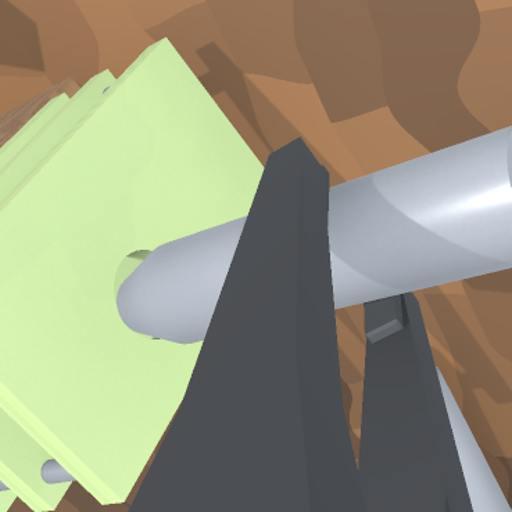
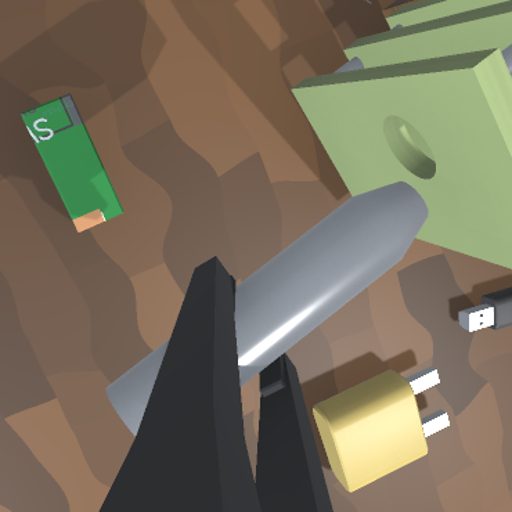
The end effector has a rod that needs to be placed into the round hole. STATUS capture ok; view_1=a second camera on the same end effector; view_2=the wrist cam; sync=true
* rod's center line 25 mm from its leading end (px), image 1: (231, 277)
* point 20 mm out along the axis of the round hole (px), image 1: (216, 273)
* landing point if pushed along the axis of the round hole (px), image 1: (102, 315)
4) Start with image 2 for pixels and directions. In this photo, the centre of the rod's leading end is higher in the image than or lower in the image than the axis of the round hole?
lower
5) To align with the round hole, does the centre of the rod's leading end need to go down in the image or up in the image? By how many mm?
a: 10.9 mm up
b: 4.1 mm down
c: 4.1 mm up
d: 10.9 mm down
a
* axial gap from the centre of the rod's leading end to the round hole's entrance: 11.6 mm
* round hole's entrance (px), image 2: (408, 148)
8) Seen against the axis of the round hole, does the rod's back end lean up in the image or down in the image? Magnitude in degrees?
0.4° down
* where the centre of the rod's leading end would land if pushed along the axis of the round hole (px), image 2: (448, 171)
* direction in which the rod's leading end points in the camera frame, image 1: [-0.77, 0.25, 0.59]
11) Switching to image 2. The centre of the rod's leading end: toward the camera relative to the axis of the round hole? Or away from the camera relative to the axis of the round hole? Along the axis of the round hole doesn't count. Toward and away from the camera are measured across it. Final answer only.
toward
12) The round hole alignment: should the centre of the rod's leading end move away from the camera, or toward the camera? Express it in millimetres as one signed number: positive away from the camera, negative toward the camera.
9.2
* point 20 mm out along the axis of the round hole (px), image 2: (348, 194)
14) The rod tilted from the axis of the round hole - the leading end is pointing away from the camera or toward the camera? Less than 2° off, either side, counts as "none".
none
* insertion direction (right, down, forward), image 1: [-0.77, 0.26, 0.57]
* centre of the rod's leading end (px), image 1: (140, 304)
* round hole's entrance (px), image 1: (150, 294)
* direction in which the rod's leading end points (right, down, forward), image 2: [0.79, -0.61, 0.08]
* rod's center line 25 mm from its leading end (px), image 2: (332, 262)
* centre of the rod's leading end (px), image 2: (411, 200)
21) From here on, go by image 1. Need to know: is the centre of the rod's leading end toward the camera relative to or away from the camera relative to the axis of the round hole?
toward
